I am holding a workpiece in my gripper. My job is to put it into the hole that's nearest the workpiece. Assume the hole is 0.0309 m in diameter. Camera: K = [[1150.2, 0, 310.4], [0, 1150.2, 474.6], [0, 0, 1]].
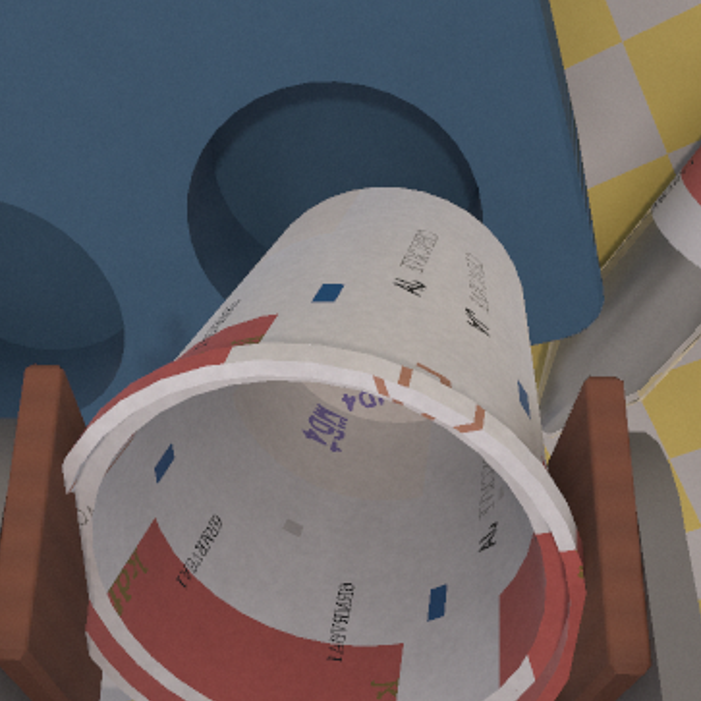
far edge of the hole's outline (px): (319, 346)
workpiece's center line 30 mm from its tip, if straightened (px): (369, 544)
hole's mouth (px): (333, 226)
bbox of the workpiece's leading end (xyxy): [260, 188, 524, 425]
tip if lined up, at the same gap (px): (316, 322)
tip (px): (390, 314)
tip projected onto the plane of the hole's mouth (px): (398, 217)
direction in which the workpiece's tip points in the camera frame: [0.19, -0.58, 0.79]
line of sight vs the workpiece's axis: 29°
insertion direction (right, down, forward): [0.10, -0.66, 0.75]
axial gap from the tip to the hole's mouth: 18 mm
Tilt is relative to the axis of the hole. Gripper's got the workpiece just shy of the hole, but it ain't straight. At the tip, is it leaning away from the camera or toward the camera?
Away
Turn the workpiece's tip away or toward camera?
toward
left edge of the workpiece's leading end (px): (261, 291)
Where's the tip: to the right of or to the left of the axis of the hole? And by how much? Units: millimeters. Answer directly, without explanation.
right, 7 mm
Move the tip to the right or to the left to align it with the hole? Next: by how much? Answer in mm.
left, 7 mm
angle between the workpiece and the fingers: 31°
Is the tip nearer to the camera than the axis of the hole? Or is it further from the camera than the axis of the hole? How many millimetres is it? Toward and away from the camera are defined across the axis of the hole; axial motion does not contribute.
nearer, 2 mm
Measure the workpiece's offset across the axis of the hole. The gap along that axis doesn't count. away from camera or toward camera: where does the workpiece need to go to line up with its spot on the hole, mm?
away from camera, 2 mm
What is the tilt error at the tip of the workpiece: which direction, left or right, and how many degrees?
Right, 6°
